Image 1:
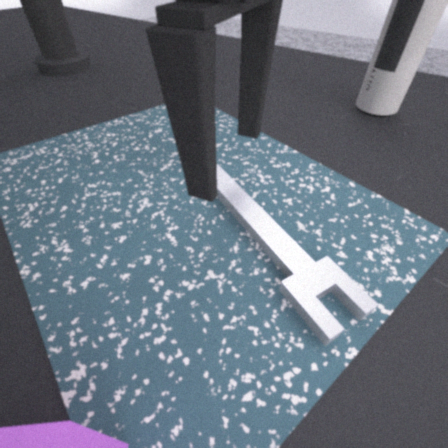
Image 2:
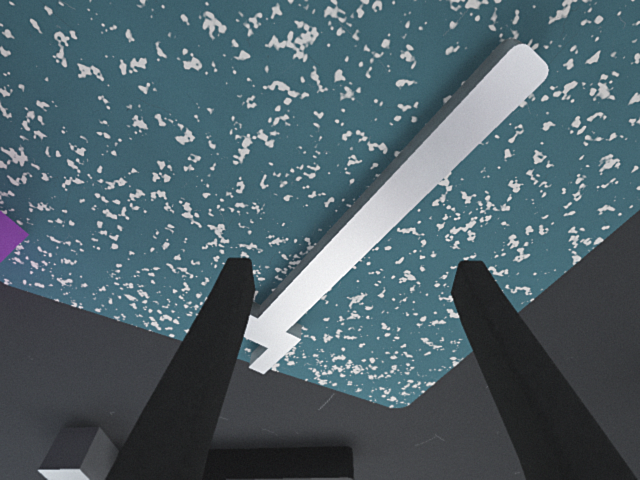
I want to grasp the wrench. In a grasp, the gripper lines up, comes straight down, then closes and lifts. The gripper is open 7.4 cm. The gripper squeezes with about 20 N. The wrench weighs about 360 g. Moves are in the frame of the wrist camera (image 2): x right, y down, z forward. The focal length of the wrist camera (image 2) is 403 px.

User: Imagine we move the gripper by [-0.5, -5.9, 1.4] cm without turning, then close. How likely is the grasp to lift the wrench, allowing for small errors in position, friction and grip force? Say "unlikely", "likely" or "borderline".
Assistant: unlikely

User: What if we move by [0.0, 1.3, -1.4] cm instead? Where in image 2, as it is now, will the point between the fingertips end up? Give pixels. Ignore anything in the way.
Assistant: [356, 318]

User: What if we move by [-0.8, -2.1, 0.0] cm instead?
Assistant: [331, 219]

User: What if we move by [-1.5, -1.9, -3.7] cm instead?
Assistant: [312, 219]

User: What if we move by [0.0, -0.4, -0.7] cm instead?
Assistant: [355, 267]

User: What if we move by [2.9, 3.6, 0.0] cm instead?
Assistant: [432, 375]

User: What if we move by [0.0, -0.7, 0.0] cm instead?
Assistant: [354, 257]
